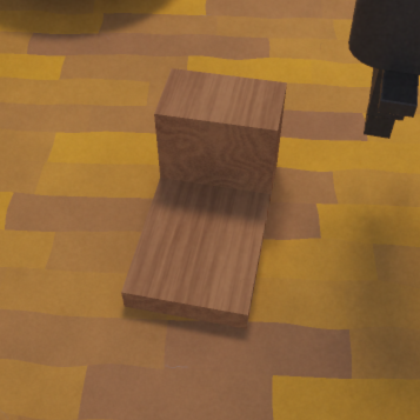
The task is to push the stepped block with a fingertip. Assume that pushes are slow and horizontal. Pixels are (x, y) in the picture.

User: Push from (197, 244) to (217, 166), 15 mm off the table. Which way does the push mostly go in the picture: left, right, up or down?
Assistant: up

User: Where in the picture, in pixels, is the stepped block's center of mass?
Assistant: (214, 173)

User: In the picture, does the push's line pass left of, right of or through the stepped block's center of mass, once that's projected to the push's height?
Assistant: Through it

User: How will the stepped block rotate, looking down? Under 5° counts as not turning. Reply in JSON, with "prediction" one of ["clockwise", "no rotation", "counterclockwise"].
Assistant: {"prediction": "no rotation"}
